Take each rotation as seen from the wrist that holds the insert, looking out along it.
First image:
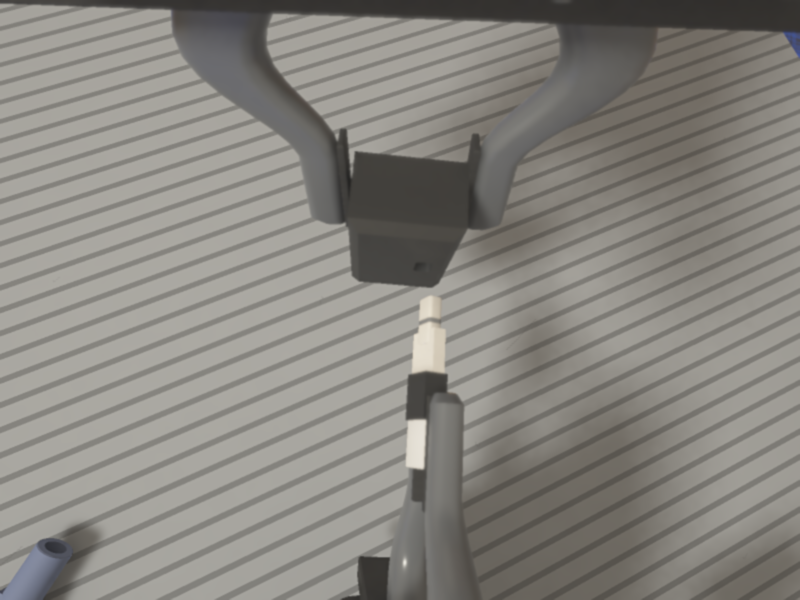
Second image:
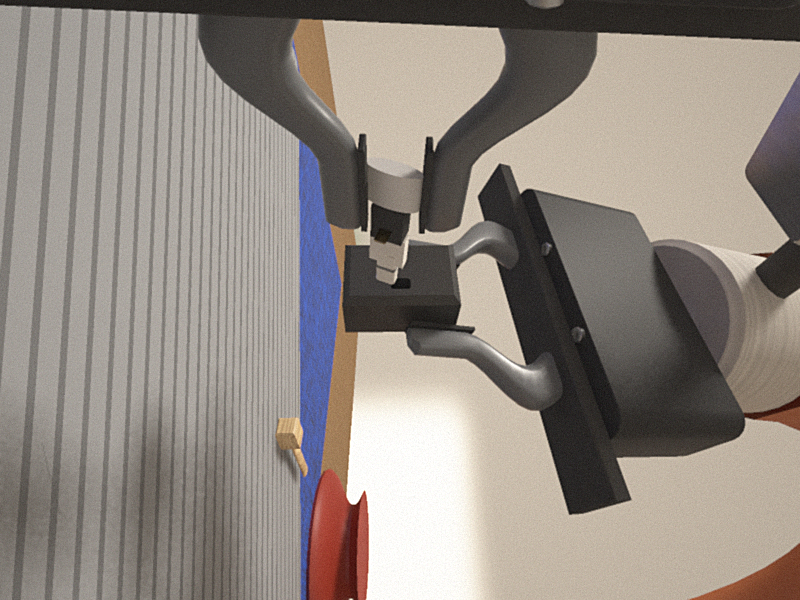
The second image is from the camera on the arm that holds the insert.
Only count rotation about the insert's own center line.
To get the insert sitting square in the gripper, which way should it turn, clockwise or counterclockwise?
counterclockwise
